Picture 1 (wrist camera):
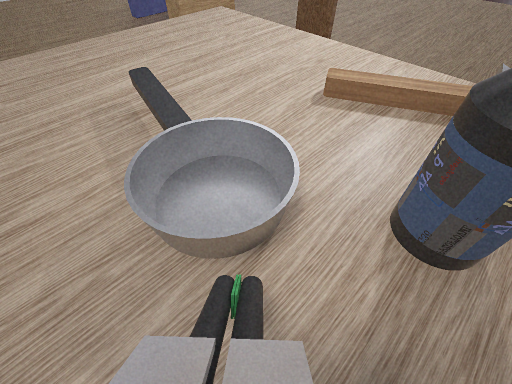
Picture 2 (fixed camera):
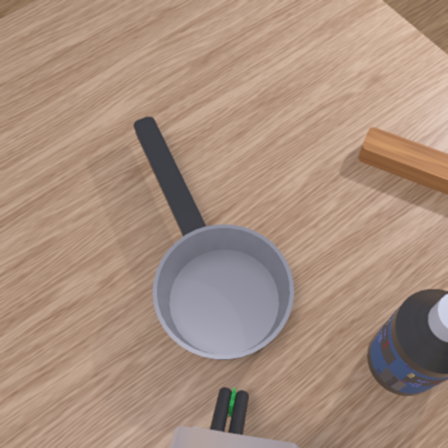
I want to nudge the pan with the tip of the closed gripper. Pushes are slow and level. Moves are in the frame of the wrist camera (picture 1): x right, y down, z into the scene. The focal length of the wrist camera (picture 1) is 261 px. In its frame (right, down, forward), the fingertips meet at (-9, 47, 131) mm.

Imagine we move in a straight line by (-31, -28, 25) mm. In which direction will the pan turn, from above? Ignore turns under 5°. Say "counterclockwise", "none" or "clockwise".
clockwise
